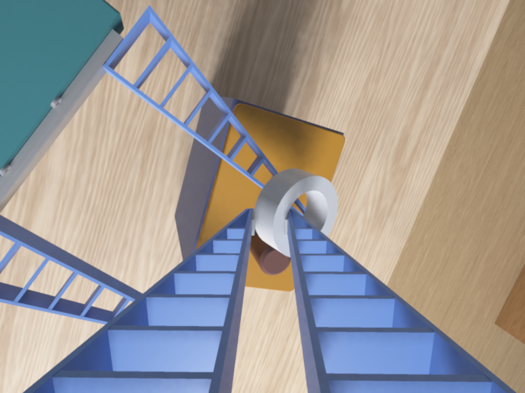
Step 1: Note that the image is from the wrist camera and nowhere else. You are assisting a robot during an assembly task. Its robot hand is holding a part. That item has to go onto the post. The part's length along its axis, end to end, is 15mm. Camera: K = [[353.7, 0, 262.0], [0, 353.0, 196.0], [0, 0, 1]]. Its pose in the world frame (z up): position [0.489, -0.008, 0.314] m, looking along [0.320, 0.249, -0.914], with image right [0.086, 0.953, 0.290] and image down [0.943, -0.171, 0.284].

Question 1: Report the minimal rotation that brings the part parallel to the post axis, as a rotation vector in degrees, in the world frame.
[18, -5, 0]

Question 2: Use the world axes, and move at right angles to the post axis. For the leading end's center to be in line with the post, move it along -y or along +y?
-y

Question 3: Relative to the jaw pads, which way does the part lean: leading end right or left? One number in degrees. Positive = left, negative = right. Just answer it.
+37

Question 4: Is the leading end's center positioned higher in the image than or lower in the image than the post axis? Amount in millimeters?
higher, 37 mm

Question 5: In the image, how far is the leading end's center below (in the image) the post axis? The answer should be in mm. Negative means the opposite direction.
-37

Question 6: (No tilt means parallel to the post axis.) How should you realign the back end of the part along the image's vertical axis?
Tilt it up

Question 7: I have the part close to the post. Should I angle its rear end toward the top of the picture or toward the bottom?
Top

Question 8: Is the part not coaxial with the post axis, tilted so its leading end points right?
no

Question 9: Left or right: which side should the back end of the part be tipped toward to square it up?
Left

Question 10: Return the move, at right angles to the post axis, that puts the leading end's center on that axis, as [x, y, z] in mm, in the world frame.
[37.3, -2.8, 0.0]

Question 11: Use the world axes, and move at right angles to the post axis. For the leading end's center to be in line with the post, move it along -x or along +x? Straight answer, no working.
+x

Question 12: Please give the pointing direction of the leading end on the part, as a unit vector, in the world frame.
[-0.08, -0.32, -0.95]

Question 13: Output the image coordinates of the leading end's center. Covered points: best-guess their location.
(286, 207)

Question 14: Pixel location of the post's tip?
(276, 261)

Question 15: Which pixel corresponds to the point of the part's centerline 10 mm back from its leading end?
(300, 214)

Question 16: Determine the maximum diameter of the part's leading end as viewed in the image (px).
81 px

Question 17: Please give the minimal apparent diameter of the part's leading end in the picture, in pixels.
57 px

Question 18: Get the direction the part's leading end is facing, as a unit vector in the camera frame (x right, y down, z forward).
[-0.58, -0.29, 0.76]

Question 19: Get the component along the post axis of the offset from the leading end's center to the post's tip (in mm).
16 mm

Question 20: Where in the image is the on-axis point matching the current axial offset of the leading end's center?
(286, 275)

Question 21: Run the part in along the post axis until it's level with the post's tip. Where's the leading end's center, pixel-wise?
(276, 198)
